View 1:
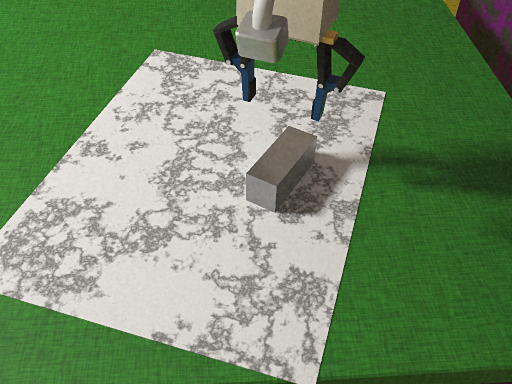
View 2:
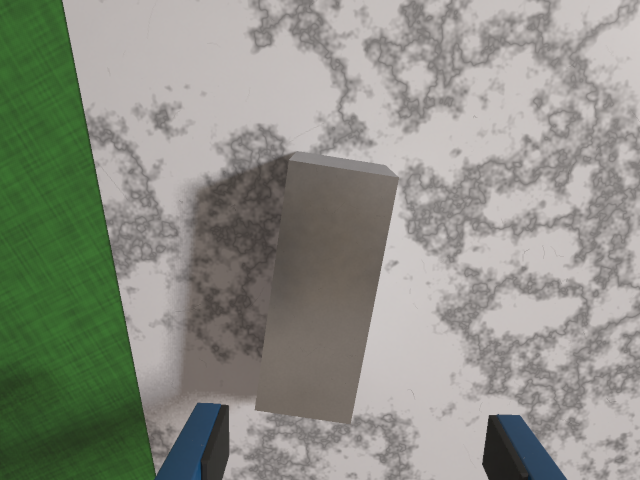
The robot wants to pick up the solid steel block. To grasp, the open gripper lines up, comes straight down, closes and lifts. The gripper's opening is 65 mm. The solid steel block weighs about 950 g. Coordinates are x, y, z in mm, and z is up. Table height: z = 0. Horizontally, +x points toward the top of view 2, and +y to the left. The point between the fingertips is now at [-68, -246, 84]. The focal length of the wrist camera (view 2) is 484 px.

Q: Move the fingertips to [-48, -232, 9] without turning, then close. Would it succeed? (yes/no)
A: yes

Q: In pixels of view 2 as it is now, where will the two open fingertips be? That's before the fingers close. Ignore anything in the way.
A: [229, 266] and [393, 272]

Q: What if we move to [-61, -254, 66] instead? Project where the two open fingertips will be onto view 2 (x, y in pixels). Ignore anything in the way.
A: [266, 369] and [492, 378]

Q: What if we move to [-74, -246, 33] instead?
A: [258, 355] and [439, 361]
